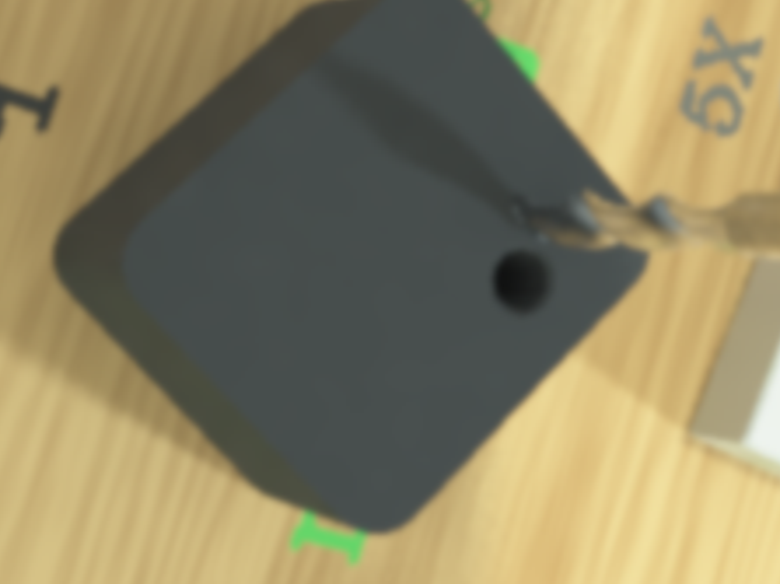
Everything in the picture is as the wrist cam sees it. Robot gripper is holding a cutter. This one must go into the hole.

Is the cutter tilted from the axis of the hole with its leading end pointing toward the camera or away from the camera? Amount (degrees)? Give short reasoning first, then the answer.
If it were straight, the cutter would be seen about 25° from end-on
It's seen about 28° from end-on
Its back end leans 28 - 25 = 3° away from the camera, so its leading end points toward the camera
Answer: toward, 3°
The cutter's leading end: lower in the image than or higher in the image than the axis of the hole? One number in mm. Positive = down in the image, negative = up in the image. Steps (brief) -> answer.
Leading end at (530, 217), hole at (522, 279)
Gap along the axis ≈ 1.3 mm
Pushed straight in, it lands at (524, 217)
Its miss has a component of 62.5 px up in the image
Scale that way ≈ 9.62 px/mm
Offset = 62.5 / 9.62 = 6.5 mm
Answer: -6.5
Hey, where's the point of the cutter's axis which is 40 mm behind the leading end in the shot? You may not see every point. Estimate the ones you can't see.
(744, 223)
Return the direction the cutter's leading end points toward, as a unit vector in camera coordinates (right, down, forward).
[-0.55, 0.01, 0.83]
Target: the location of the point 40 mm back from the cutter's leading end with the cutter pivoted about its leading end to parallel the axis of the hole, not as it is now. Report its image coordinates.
(723, 221)
